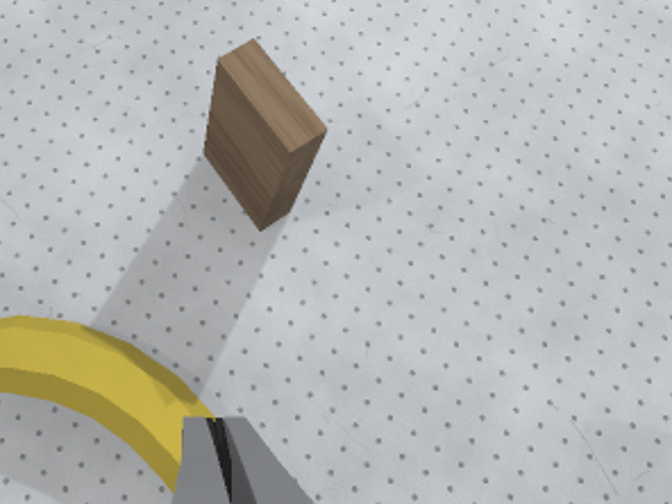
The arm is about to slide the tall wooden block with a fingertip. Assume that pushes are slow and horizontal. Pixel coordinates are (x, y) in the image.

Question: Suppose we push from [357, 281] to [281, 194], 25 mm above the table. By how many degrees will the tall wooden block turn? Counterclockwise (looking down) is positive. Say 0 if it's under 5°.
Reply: 0
